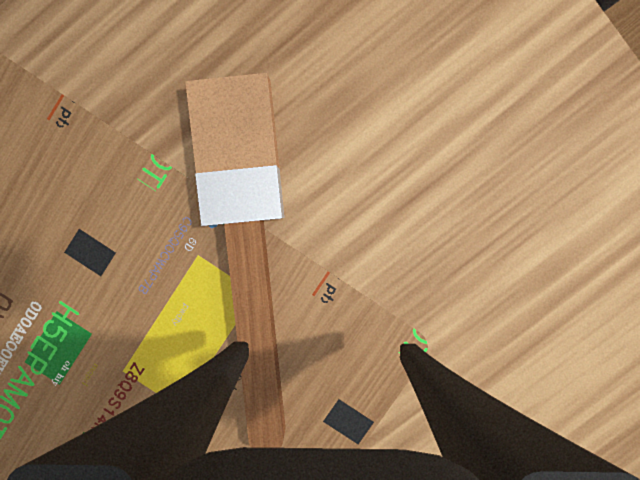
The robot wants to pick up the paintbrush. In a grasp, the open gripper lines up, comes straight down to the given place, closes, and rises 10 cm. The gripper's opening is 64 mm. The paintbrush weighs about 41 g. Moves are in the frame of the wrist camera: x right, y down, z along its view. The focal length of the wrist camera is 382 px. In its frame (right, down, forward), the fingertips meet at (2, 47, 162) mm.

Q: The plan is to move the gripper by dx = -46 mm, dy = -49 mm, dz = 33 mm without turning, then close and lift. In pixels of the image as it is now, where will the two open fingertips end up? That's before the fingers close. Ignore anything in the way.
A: (171, 235) and (295, 236)

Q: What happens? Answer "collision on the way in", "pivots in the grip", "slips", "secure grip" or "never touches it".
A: secure grip
